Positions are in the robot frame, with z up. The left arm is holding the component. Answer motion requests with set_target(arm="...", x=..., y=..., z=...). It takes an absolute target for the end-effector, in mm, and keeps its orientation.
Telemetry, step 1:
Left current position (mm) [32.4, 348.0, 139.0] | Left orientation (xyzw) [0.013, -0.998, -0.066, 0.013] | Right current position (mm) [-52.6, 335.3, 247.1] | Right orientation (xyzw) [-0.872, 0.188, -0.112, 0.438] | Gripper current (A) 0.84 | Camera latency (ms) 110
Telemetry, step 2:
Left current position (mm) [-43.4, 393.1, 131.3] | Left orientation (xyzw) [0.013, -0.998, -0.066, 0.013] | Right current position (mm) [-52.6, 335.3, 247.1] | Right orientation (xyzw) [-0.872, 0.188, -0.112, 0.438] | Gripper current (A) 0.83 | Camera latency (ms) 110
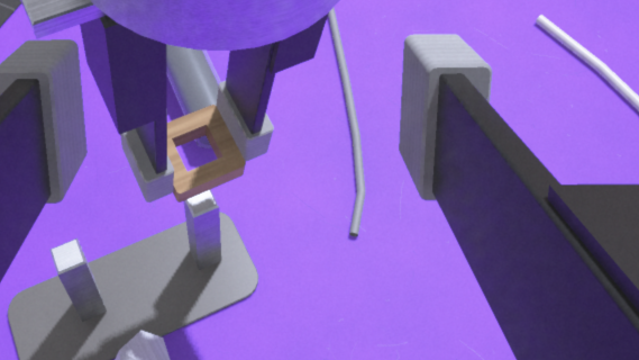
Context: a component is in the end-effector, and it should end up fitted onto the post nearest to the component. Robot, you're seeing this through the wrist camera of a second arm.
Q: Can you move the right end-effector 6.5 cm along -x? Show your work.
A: Now at [-52.6, 335.3, 247.1]
Move by [-65.0, 0.0, 0.0]
x: -52.6 - 65.0 = -117.6
y: 335.3 + 0.0 = 335.3
z: 247.1 + 0.0 = 247.1
So: set_target(arm="right", x=-117.6, y=335.3, z=247.1)
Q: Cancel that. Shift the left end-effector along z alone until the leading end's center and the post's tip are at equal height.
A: set_target(arm="left", x=-43.4, y=393.1, z=95.8)
